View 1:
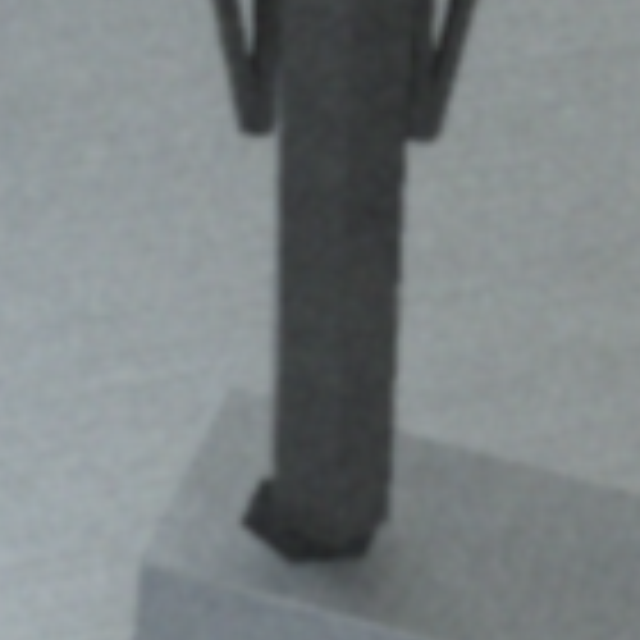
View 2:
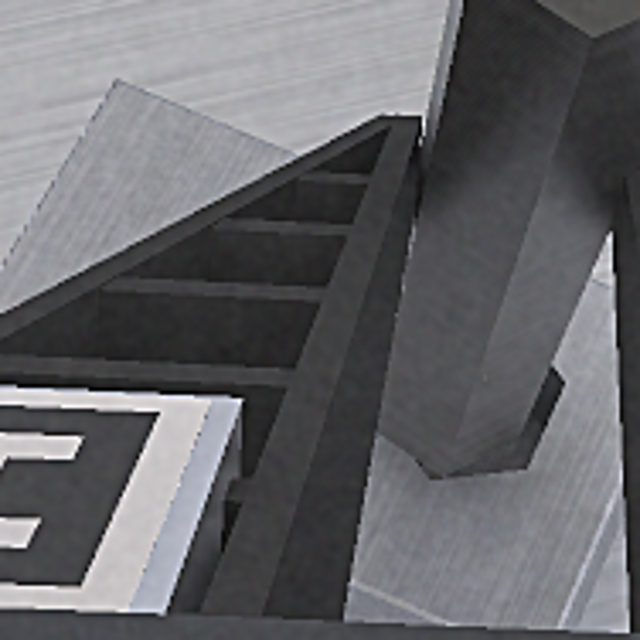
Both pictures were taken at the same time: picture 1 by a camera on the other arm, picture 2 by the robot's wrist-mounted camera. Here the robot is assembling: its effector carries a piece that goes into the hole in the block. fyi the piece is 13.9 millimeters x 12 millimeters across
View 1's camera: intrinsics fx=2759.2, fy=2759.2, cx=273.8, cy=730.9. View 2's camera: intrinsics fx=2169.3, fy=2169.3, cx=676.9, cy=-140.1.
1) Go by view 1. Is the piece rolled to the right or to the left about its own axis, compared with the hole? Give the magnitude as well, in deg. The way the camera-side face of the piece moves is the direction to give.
right, 20.8°

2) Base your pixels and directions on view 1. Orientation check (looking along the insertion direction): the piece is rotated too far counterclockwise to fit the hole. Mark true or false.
True

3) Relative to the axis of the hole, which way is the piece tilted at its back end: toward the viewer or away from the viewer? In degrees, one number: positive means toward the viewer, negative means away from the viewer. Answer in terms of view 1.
-1.5
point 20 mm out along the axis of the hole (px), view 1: (333, 368)
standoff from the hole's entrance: 2 mm
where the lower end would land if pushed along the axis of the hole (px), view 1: (328, 513)
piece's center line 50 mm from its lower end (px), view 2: (515, 180)
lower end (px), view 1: (330, 501)

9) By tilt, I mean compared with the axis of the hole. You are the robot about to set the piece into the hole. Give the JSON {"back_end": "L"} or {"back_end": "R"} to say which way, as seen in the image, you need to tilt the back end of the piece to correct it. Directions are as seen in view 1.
{"back_end": "R"}

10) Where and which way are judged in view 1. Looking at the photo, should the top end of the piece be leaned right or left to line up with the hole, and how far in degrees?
Right, 5.3°
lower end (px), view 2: (449, 393)
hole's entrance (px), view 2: (471, 393)
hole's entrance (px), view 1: (312, 517)
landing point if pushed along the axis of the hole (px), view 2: (449, 399)
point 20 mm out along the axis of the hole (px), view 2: (473, 309)

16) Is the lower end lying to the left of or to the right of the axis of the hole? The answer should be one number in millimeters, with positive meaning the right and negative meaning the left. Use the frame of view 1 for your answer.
2

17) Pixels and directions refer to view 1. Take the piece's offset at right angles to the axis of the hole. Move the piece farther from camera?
No

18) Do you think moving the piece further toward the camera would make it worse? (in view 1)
No

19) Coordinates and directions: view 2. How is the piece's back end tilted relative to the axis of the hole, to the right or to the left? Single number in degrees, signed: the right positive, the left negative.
4.8

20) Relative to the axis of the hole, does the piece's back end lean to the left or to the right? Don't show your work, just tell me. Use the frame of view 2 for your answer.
right
